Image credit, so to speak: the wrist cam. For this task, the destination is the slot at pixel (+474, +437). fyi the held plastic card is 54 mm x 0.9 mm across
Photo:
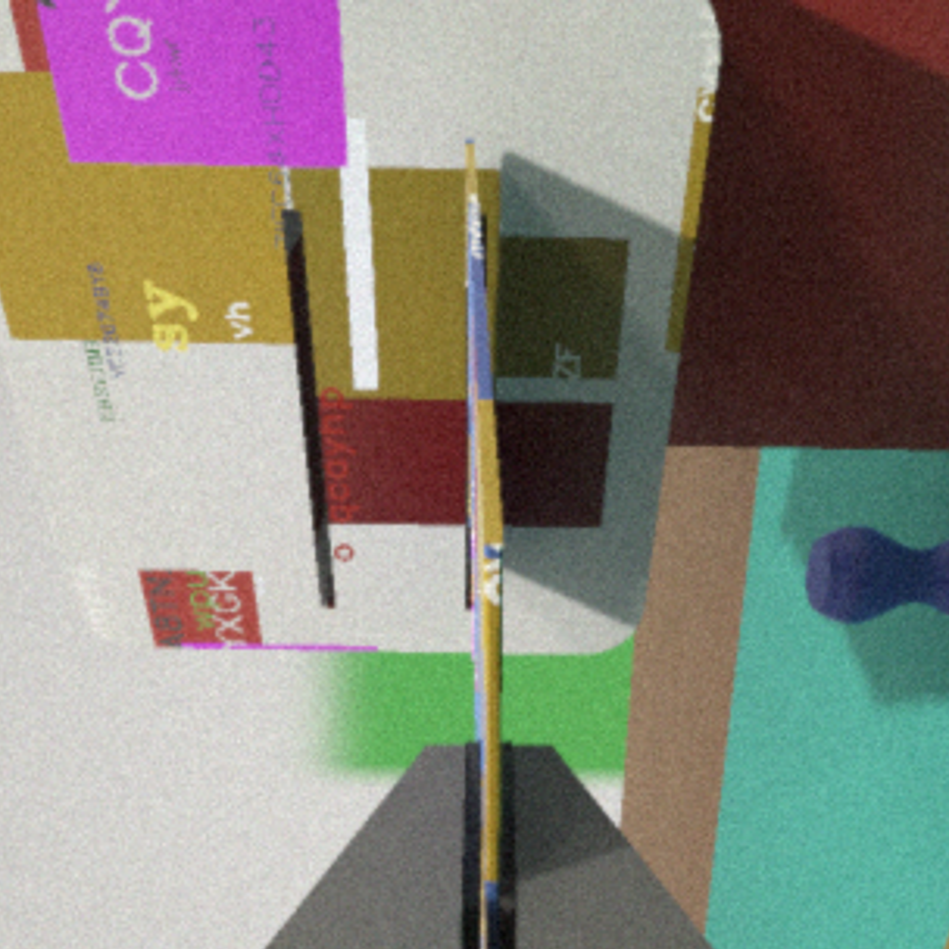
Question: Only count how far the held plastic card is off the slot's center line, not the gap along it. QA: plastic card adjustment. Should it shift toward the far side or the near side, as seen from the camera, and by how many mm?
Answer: Far side, 9 mm

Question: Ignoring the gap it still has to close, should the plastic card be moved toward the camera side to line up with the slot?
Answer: No

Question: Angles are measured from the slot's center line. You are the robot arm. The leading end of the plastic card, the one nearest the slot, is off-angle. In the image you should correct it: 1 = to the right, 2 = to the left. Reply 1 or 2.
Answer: 1

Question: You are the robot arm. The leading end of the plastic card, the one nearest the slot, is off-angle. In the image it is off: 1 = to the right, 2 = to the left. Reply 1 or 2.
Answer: 2

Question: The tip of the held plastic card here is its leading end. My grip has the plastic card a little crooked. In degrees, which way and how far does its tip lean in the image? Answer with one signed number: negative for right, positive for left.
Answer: 2°
